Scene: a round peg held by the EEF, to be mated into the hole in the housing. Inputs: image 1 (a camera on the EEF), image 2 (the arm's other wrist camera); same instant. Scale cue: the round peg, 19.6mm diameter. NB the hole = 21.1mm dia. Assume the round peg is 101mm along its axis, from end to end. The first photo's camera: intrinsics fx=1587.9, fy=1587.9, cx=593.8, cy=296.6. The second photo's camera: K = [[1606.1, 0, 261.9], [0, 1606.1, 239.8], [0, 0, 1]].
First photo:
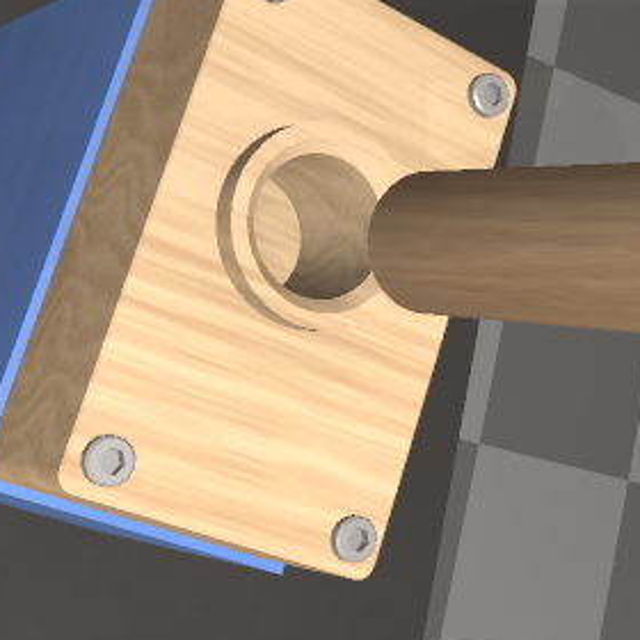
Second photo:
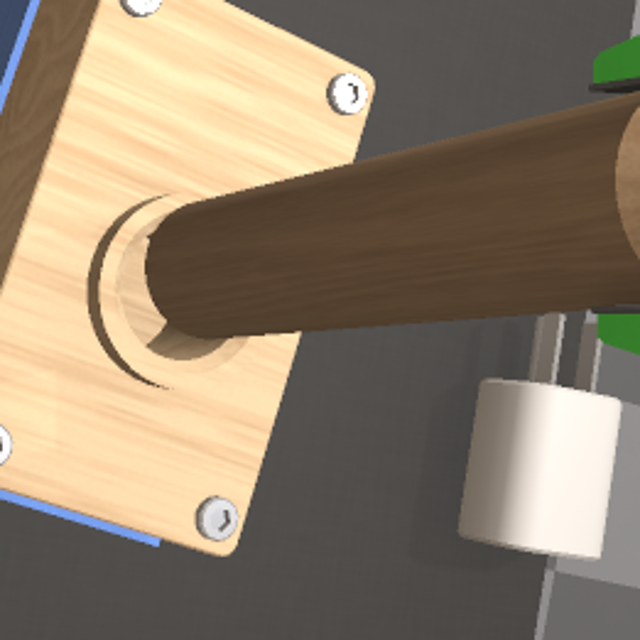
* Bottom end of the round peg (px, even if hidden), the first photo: (421, 242)
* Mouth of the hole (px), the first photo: (327, 225)
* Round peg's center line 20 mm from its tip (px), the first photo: (506, 244)
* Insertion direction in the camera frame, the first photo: [-0.63, 0.02, 0.78]
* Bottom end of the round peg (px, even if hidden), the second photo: (201, 271)
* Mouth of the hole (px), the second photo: (190, 291)
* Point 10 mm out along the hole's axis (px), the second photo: (220, 291)
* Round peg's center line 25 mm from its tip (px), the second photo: (288, 256)
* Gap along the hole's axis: 15.7 mm
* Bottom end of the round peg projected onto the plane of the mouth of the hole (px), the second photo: (155, 271)
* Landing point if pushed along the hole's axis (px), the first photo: (363, 248)

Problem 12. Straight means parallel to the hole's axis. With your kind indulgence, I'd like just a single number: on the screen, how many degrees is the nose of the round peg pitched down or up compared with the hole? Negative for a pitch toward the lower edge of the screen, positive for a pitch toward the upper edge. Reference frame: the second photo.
-4°

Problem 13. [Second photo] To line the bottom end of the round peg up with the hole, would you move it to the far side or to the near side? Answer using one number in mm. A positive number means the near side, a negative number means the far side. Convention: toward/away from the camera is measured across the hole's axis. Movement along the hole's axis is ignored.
-5.9

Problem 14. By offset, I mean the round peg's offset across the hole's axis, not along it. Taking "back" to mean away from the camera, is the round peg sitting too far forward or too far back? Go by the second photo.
too far forward

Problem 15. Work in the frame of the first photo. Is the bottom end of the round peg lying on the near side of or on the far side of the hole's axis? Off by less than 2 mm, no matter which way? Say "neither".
Far side

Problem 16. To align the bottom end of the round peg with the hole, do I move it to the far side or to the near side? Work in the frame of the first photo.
Near side
